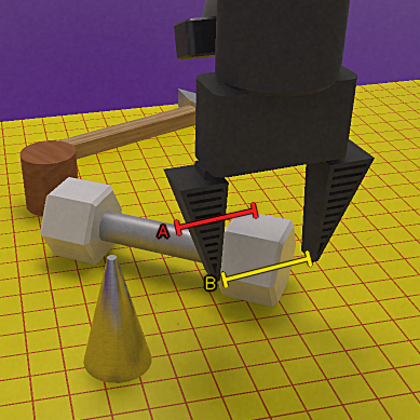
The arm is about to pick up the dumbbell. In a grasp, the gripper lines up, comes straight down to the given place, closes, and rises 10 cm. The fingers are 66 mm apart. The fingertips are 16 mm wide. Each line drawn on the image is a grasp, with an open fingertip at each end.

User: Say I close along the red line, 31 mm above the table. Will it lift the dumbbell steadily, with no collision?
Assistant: No.
